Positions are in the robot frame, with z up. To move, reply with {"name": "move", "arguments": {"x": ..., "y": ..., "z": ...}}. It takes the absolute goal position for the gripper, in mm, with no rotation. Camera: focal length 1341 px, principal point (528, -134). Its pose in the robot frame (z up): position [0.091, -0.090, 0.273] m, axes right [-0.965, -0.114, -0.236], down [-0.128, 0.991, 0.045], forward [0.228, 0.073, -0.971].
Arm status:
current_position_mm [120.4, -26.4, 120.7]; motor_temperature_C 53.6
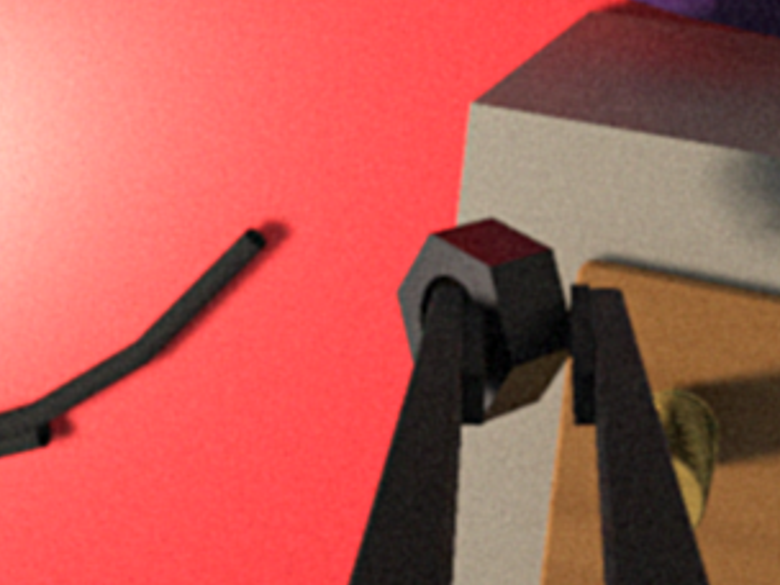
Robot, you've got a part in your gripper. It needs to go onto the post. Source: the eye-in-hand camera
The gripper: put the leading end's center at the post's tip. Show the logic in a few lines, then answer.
Now at [120.4, -26.4, 120.7]
Move by [-19.3, 22.9, -6.2]
x: 120.4 - 19.3 = 101.1
y: -26.4 + 22.9 = -3.5
z: 120.7 - 6.2 = 114.5
Answer: {"name": "move", "arguments": {"x": 101.1, "y": -3.5, "z": 114.5}}
